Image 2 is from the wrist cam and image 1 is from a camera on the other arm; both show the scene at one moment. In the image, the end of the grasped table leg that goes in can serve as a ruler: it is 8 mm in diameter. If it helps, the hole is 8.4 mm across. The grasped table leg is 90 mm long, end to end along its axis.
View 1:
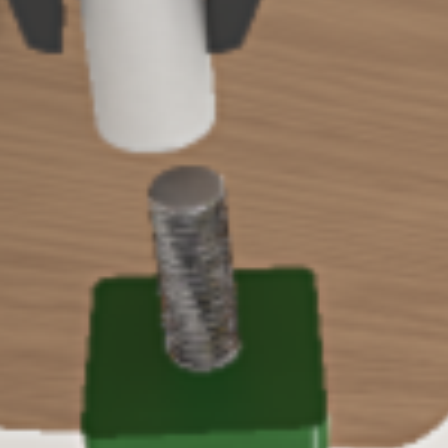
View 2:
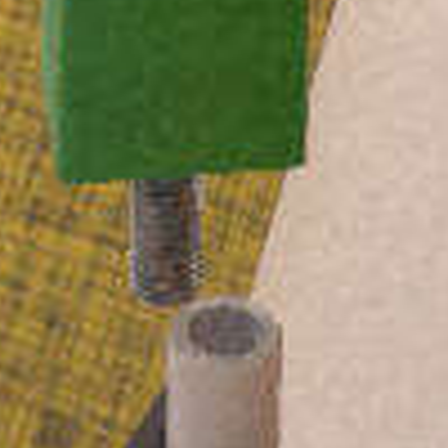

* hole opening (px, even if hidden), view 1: (156, 120)
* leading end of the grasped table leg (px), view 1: (186, 186)
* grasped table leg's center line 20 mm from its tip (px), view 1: (202, 337)
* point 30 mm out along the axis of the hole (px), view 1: (182, 341)
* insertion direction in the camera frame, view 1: [-0.10, -0.86, -0.50]
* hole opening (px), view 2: (226, 330)
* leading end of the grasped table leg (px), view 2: (164, 287)
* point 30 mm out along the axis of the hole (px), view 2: (232, 79)
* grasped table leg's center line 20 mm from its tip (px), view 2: (167, 121)
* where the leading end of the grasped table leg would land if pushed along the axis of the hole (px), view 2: (164, 318)
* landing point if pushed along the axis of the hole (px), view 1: (182, 154)
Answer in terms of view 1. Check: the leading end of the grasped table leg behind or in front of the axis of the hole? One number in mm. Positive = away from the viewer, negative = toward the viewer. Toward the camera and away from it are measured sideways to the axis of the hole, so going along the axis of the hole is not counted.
-6.5
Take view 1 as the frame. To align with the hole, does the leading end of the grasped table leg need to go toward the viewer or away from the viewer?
away
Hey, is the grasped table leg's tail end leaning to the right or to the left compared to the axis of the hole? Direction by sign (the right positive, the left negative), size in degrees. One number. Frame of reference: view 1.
0.0
